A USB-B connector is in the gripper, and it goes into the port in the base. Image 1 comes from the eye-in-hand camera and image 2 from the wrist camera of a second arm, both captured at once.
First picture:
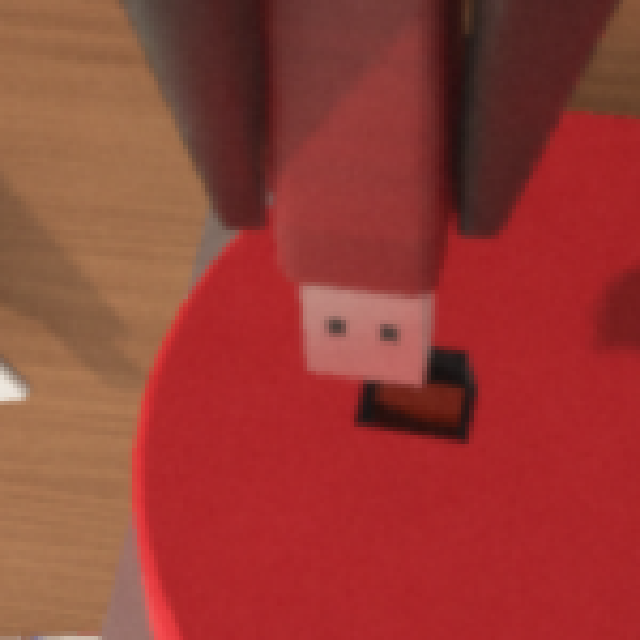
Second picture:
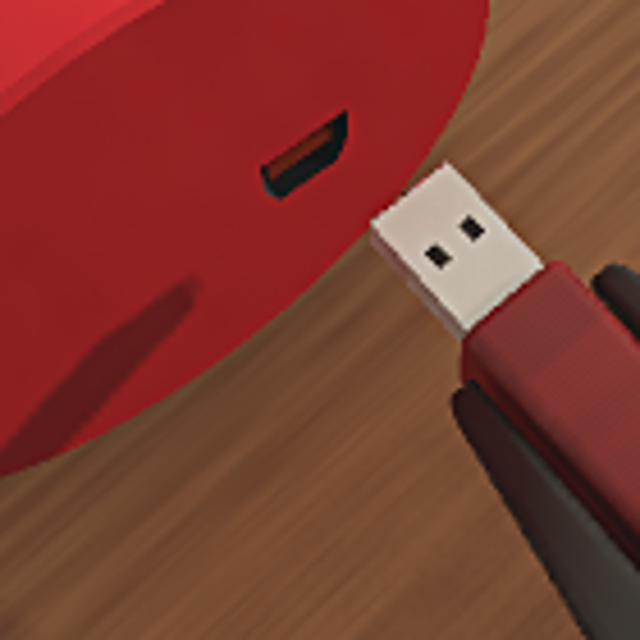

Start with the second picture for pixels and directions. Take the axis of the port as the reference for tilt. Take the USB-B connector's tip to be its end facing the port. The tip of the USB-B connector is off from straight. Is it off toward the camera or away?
toward
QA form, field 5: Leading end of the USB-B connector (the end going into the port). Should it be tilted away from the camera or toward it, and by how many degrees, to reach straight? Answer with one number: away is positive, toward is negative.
3.9°
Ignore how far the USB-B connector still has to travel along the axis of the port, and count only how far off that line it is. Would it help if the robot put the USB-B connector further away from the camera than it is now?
Yes
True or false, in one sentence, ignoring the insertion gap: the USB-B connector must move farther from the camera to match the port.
True, it must move farther from the camera.
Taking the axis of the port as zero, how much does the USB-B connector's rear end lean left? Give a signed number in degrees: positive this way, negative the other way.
-2.2
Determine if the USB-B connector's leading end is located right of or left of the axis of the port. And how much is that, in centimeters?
right, 0.4 cm
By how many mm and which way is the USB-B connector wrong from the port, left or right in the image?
4 mm right
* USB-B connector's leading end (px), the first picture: (373, 337)
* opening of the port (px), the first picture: (419, 389)
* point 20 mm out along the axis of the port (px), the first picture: (434, 226)
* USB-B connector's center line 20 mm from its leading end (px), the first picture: (368, 136)
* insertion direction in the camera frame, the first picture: [-0.02, 0.38, 0.93]
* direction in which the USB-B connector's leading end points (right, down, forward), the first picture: [0.02, 0.44, 0.90]
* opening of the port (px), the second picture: (306, 159)
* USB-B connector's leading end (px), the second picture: (406, 207)
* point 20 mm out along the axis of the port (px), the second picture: (455, 341)
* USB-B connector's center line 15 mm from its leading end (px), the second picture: (532, 345)
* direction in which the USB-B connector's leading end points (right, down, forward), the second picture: [-0.65, -0.67, 0.35]
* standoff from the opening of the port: 0.9 cm
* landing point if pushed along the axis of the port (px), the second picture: (337, 125)
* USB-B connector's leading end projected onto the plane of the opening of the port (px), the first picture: (369, 407)
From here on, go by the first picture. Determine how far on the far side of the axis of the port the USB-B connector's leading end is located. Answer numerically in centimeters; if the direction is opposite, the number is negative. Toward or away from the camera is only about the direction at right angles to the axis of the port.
-0.2
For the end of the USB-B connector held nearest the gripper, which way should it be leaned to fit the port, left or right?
right
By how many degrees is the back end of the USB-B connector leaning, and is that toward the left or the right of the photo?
2.7°, toward the left.
